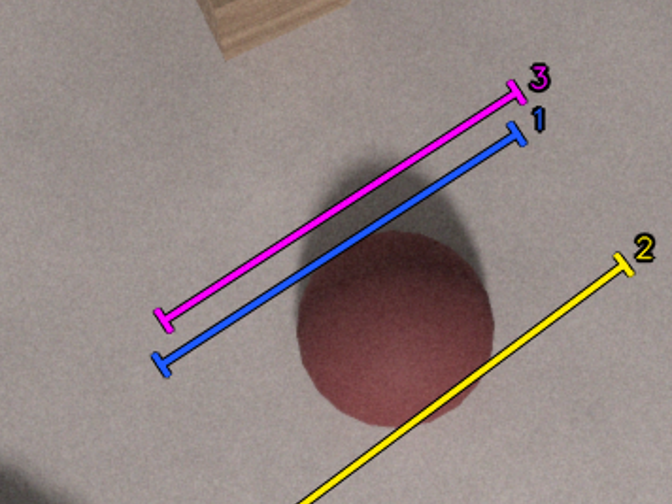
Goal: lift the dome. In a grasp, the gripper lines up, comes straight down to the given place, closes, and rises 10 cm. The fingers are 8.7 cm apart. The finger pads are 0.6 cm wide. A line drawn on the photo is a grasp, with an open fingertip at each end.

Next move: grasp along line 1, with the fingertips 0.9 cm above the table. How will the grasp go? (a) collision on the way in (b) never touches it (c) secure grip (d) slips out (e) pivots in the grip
d
